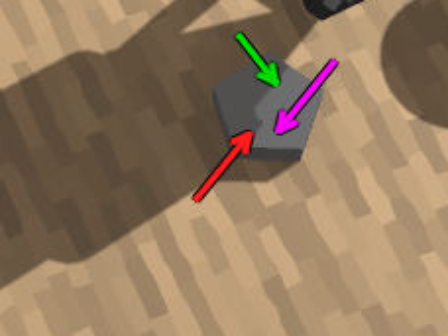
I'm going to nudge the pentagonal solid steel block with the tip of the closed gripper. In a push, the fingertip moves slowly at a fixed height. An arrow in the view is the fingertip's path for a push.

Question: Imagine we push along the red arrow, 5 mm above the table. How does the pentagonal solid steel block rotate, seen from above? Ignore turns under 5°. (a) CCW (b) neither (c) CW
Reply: b
